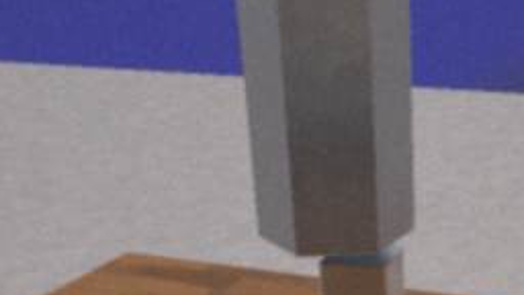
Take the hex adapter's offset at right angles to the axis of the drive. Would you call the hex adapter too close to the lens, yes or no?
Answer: No
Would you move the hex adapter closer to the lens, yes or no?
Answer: Yes
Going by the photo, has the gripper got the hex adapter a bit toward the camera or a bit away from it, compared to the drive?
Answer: A bit away from the camera, 1.8 mm.
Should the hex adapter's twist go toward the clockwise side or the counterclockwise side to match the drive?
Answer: counterclockwise
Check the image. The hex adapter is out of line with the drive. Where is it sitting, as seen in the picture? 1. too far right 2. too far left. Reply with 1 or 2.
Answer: 2
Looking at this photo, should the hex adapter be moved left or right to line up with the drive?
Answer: It should be moved right.
